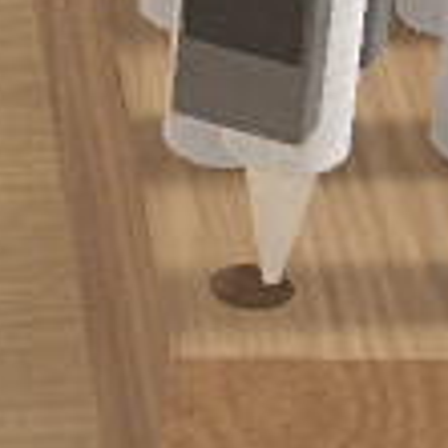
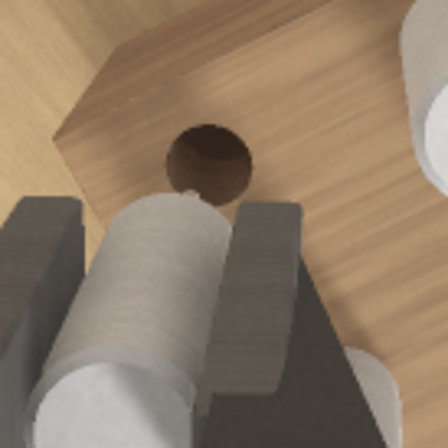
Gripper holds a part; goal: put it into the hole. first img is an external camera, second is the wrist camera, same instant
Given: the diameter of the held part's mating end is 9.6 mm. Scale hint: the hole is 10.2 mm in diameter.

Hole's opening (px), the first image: (251, 287)
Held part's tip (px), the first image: (270, 279)
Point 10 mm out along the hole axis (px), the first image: (258, 215)
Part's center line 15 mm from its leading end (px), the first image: (282, 170)
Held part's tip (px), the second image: (191, 197)
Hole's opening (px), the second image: (209, 166)
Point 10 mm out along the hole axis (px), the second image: (200, 194)
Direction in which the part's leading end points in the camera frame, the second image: [0.01, -0.22, 0.98]
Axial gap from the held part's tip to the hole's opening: 3 mm
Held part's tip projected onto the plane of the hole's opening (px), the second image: (193, 189)
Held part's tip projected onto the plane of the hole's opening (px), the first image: (268, 300)
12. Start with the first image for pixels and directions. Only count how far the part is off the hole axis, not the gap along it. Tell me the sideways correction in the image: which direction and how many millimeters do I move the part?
Left, 2 mm
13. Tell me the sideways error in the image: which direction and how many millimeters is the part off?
Right, 2 mm
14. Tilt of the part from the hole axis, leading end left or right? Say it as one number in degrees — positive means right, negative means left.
0
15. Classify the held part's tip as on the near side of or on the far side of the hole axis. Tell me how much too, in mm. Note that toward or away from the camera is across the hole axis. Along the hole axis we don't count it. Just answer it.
Near side, 3 mm
